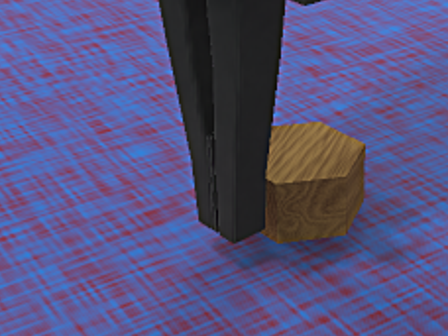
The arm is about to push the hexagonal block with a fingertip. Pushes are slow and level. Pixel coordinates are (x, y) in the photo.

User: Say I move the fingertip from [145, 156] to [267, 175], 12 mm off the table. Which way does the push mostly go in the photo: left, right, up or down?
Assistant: right

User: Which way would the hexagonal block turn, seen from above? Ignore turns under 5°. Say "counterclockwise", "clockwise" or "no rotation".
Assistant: no rotation
